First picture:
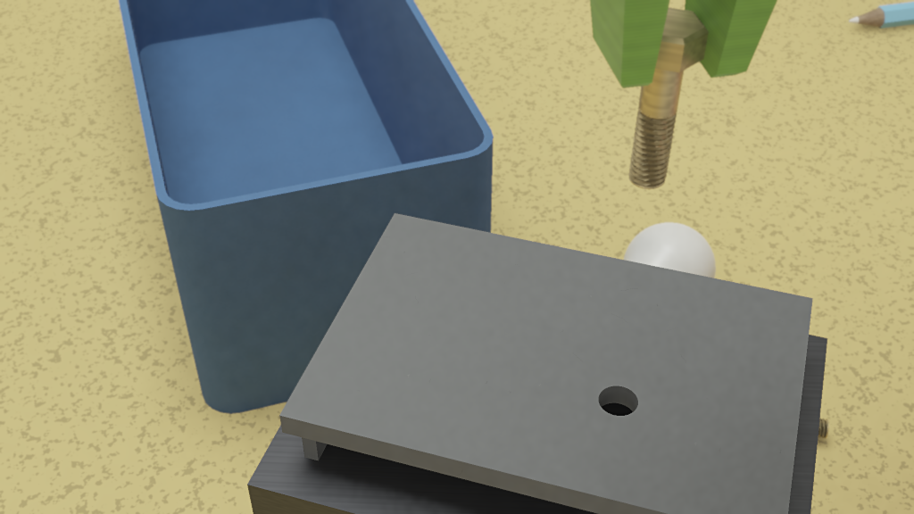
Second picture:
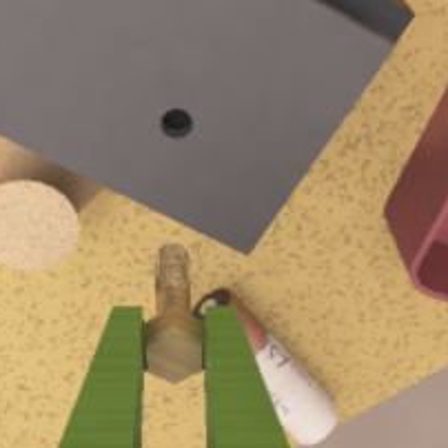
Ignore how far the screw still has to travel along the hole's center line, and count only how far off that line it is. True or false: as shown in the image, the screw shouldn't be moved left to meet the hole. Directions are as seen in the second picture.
True

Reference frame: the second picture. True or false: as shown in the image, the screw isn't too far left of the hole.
False

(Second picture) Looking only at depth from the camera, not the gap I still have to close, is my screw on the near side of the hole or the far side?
It's on the far side.

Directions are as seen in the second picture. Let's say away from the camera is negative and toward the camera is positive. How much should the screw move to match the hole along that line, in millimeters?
+1.0 mm
